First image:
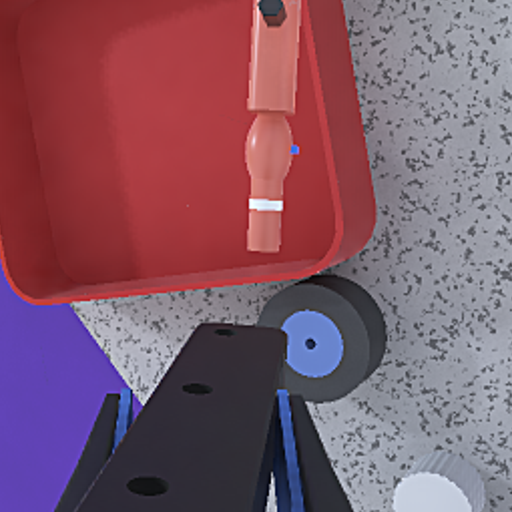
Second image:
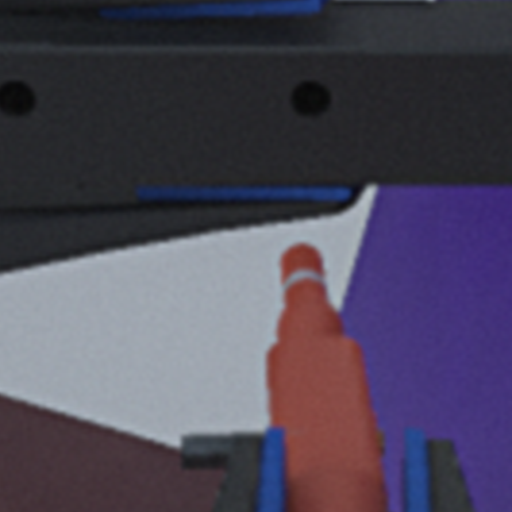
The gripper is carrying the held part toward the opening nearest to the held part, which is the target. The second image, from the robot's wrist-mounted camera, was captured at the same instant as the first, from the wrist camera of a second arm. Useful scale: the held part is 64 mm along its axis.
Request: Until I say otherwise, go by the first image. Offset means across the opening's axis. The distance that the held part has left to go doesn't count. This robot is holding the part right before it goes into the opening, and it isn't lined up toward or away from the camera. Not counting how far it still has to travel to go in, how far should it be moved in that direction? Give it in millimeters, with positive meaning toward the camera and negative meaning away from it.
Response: -1.9 mm
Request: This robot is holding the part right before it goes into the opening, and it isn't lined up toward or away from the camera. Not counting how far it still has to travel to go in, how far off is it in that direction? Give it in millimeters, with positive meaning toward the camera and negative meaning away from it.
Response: +1.9 mm
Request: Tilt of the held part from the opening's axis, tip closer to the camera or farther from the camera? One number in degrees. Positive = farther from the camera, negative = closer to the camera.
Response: -4
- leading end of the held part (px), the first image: (263, 250)
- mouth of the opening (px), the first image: (197, 388)
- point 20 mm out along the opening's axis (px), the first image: (204, 258)
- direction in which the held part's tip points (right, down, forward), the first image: [-0.05, 1.00, 0.08]
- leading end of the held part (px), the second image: (301, 261)
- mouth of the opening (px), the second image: (310, 99)
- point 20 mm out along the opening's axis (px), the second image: (310, 180)
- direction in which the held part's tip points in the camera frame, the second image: [-0.09, -0.44, 0.89]
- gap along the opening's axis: 22.0 mm
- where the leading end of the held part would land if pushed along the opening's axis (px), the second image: (302, 165)
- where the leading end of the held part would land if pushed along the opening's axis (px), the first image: (254, 397)
